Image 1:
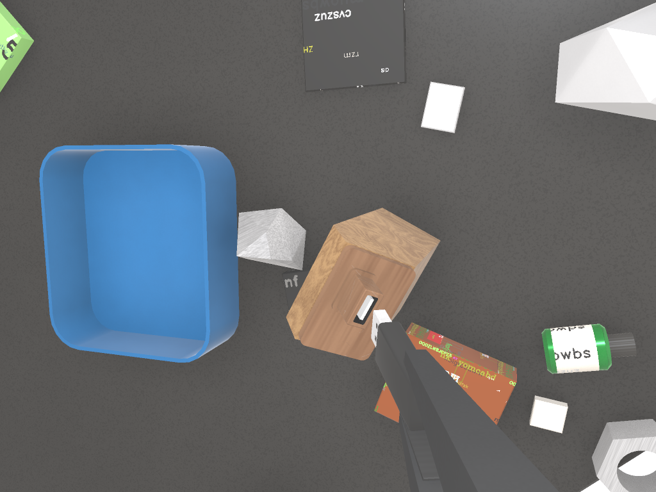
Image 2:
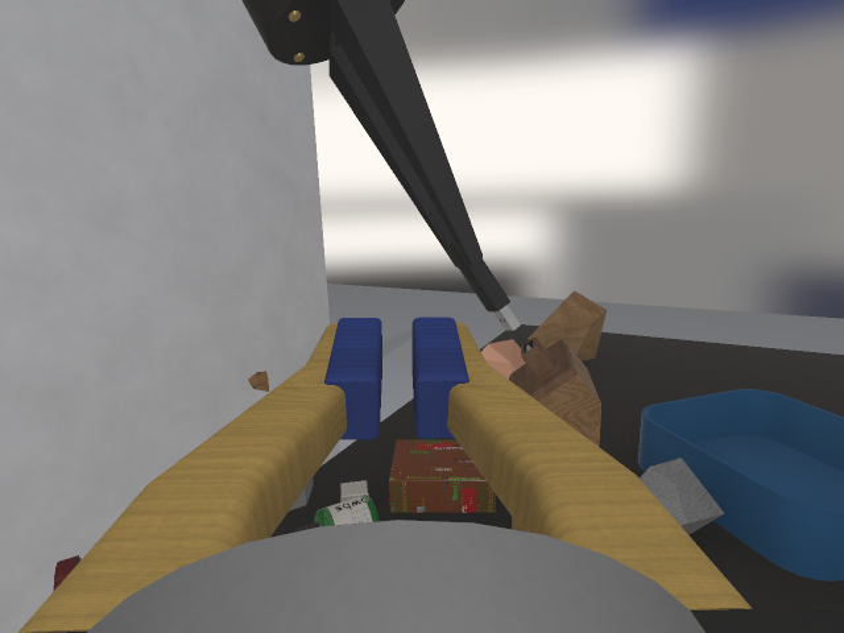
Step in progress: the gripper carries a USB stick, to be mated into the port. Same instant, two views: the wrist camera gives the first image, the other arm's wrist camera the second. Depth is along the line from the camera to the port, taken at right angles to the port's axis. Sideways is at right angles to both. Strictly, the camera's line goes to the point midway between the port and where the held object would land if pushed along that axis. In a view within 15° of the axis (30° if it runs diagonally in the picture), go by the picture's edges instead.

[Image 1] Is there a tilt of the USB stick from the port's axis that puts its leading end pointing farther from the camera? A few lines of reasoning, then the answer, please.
Leading end at [377, 323]
30 mm back along its center line: [403, 371]
If it were straight, that would be at [410, 373]
The difference has a component of 5.6 px closer to the camera
At about 2.25 px/mm, that's 5.6 / 2.25 = 2.5 mm
Its back end leans asin(2.5 / 30) = 5° that way, so its leading end points farther from the camera
So: Yes
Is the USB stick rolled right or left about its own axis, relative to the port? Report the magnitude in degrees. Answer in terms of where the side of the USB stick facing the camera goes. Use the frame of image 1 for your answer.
Left, 24°
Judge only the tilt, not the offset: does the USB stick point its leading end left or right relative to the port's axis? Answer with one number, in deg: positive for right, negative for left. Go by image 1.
3
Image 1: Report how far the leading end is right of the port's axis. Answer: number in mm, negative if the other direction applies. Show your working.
Leading end at [377, 323], port at [365, 310]
Gap along the axis ≈ 11.7 mm
Pushed straight in, it lands at [367, 307]
Its miss has a component of 2.7 px right
Scale that way ≈ 2.58 px/mm
Offset = 2.7 / 2.58 = 1.0 mm
So: 1.0
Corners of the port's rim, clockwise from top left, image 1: [367, 294], [378, 298], [363, 325], [352, 321]
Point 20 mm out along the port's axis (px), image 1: [384, 339]
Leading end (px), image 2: [512, 327]
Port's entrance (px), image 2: [528, 346]
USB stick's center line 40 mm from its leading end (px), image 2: [466, 257]
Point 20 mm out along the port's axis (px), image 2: [501, 313]
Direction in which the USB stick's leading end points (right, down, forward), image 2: [0.56, 0.82, 0.10]
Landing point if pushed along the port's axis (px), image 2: [528, 346]
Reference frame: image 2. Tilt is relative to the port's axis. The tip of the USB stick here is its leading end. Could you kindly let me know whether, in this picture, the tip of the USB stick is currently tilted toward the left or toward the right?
The tip is tilted toward the left.
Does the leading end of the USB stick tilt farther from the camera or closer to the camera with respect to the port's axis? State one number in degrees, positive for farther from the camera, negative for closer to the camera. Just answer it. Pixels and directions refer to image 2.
1
